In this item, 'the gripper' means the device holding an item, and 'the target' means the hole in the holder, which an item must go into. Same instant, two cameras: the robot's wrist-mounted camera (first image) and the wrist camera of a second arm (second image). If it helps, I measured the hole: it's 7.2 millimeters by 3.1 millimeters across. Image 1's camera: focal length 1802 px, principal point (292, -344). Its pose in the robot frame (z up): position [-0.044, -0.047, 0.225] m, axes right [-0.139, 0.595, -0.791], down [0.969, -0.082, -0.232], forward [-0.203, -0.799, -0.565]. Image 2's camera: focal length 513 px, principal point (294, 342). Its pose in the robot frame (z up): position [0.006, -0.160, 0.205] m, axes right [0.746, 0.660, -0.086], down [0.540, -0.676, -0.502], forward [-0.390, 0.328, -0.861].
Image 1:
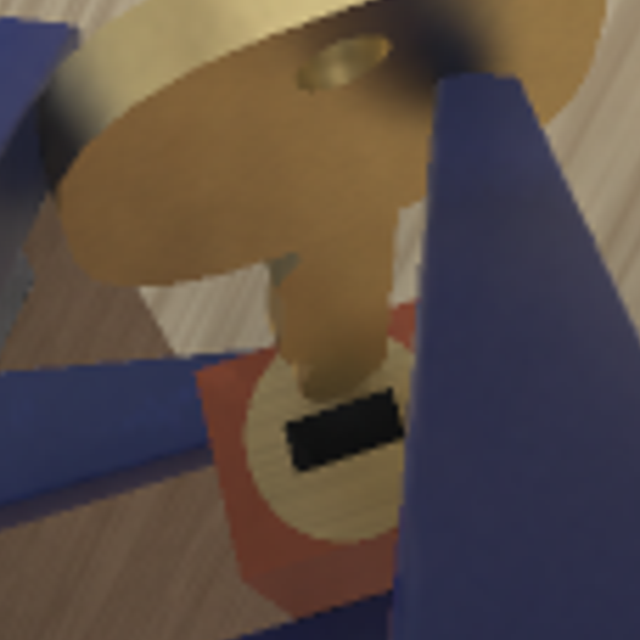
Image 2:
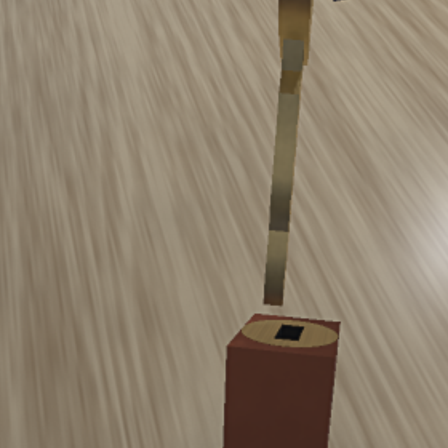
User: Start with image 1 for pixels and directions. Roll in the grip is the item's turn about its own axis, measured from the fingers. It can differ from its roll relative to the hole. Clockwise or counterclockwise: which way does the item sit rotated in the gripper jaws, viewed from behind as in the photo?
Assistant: Counterclockwise

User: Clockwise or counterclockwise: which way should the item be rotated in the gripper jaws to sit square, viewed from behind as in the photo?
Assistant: Clockwise

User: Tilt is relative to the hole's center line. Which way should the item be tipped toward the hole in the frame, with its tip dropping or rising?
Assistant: rising

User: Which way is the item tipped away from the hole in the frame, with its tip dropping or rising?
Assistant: dropping

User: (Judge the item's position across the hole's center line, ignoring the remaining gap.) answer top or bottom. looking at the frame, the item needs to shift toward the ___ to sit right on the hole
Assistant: bottom

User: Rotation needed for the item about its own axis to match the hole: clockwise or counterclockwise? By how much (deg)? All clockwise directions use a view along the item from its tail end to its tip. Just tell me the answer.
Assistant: clockwise, 6°

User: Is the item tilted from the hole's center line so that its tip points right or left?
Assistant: left
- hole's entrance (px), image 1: (344, 431)
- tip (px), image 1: (327, 378)
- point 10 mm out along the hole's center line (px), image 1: (319, 395)
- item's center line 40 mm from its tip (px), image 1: (326, 121)
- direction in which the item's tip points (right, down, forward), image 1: [0.02, 0.60, 0.80]
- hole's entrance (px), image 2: (289, 332)
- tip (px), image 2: (273, 304)
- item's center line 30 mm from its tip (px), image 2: (293, 54)
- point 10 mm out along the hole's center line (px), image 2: (295, 254)
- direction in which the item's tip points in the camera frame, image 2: [-0.09, 0.99, 0.14]
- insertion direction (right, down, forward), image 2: [-0.07, 0.95, 0.29]
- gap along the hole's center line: 3.4 mm
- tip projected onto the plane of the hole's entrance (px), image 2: (271, 330)
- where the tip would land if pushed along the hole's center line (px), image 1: (335, 391)
